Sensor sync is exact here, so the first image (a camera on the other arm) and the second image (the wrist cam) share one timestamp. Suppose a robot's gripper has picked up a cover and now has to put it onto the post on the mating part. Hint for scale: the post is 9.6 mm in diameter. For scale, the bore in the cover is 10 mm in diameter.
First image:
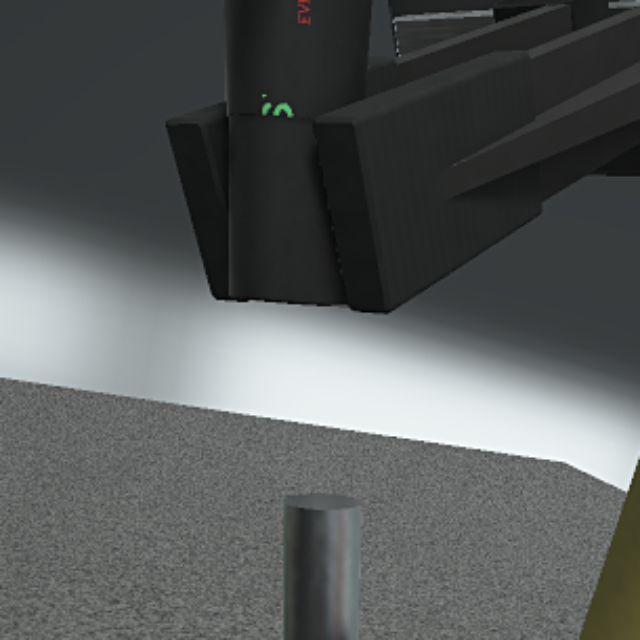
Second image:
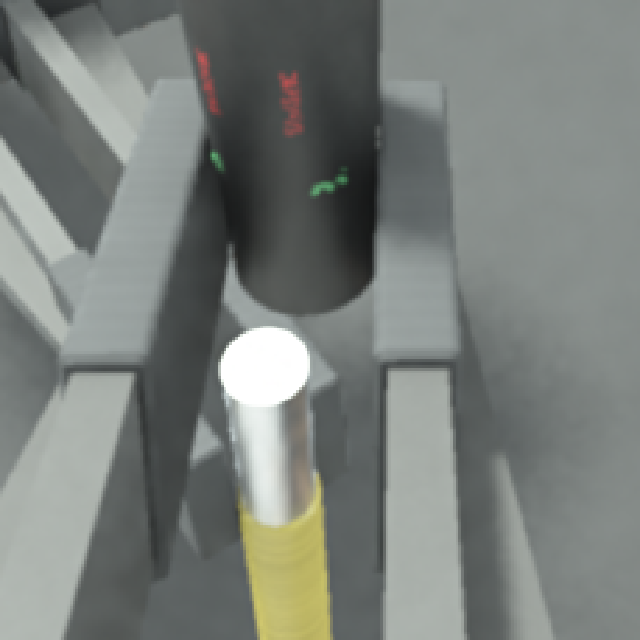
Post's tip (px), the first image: (322, 501)
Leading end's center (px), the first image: (292, 301)
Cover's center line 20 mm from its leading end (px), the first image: (295, 119)
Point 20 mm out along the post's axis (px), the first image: (324, 334)
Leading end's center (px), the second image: (308, 255)
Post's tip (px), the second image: (264, 366)
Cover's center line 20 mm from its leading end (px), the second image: (294, 126)
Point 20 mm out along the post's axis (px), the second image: (253, 264)
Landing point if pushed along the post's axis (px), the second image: (315, 376)
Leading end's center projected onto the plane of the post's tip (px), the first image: (292, 492)
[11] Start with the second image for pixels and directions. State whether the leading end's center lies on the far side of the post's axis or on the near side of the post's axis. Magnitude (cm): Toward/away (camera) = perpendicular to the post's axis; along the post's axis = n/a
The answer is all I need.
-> Near side, 0.21 cm
